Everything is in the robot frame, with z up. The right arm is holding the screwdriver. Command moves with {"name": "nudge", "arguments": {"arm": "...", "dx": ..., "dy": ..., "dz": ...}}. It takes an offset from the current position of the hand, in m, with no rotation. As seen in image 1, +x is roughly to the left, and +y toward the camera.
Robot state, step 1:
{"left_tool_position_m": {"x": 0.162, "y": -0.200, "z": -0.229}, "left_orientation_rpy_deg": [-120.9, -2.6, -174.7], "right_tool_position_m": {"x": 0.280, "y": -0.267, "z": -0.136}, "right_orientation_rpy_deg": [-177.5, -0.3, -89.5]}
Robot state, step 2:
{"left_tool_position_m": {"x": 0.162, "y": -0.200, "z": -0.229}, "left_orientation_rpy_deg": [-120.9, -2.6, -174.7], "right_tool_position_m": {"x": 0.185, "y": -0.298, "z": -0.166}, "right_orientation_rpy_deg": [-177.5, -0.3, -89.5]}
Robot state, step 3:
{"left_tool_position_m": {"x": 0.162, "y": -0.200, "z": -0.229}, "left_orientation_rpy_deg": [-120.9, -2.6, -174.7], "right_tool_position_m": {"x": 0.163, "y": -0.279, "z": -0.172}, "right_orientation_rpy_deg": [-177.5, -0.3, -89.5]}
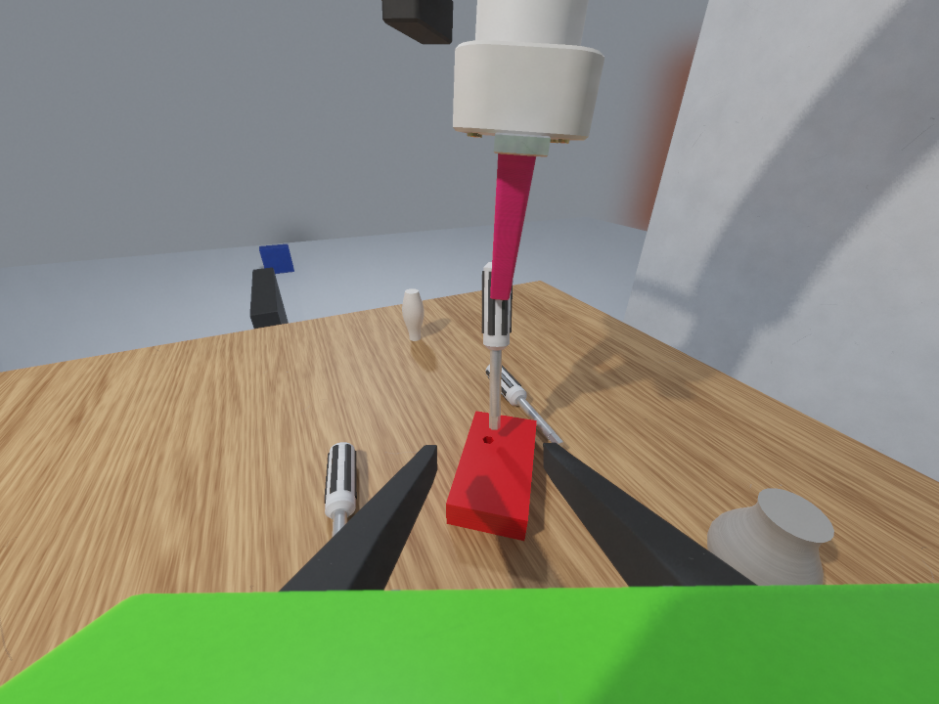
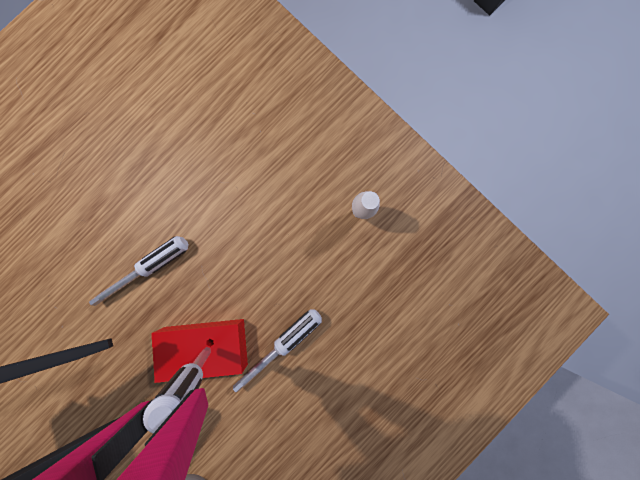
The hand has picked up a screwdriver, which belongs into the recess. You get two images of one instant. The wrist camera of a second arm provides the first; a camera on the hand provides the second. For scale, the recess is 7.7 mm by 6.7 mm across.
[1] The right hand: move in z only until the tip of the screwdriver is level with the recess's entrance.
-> {"name": "nudge", "arguments": {"arm": "right", "dx": 0.000, "dy": 0.000, "dz": -0.010}}
